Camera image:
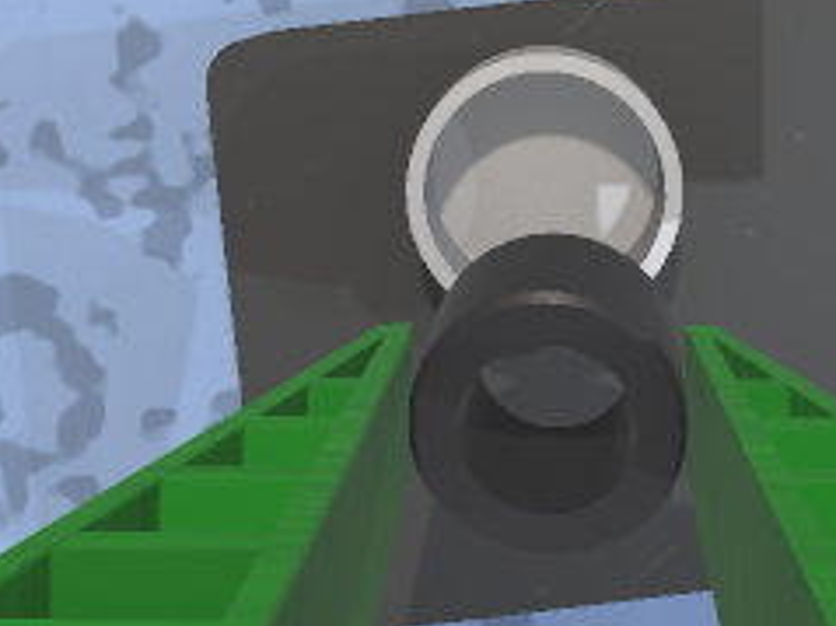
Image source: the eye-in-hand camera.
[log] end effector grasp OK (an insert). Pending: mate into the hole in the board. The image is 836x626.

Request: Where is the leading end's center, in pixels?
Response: (555, 352)

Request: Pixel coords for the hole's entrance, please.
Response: (544, 192)

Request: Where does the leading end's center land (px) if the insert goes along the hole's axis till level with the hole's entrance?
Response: (554, 313)

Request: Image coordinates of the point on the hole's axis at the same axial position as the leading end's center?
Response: (544, 218)

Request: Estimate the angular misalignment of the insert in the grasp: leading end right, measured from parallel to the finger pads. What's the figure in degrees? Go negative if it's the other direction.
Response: 3.3

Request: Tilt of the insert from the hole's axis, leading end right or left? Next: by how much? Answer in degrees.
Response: 3.3° right

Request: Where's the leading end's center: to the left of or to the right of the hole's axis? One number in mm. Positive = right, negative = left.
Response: 1.3

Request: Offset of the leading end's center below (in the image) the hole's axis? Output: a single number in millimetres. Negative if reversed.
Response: 15.8

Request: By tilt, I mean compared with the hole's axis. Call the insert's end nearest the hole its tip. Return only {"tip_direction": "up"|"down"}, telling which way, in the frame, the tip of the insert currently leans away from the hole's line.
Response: {"tip_direction": "up"}

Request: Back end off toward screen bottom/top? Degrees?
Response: Toward screen bottom, 7.2°
